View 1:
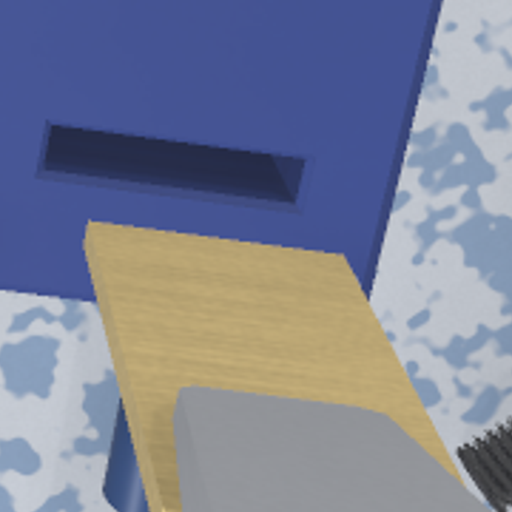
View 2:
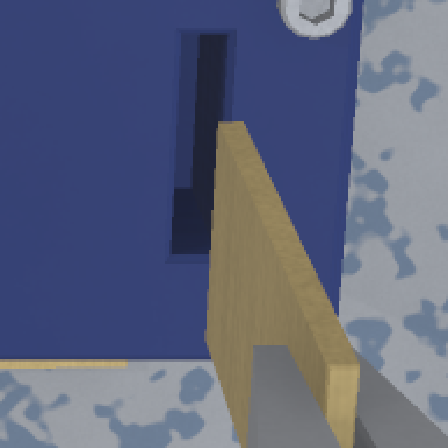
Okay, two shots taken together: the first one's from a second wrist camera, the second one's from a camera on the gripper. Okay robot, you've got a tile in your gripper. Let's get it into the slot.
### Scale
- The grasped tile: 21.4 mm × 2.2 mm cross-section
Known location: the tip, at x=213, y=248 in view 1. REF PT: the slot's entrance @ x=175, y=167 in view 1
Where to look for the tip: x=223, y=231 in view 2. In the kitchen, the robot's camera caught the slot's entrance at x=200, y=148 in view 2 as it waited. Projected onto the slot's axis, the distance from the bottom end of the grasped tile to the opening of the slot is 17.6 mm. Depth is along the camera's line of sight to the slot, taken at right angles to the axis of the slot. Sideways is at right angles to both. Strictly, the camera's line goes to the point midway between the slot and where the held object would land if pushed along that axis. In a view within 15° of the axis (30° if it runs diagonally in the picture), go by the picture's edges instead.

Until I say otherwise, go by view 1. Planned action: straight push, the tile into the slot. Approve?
Yes. It's lined up and straight, so slide it straight in.
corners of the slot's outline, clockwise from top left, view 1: x=52, y=127, x=307, y=162, x=297, y=206, x=43, y=172
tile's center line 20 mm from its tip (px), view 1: x=263, y=378
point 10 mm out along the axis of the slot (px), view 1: x=194, y=216
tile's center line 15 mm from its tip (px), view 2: x=257, y=319
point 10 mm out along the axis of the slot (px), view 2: x=218, y=193
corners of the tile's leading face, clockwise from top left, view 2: x=217, y=121, x=242, y=120, x=229, y=338, x=205, y=338
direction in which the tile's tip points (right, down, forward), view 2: [0.00, -0.29, 0.96]
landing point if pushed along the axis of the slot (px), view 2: x=191, y=148
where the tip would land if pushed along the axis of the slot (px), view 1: x=177, y=158
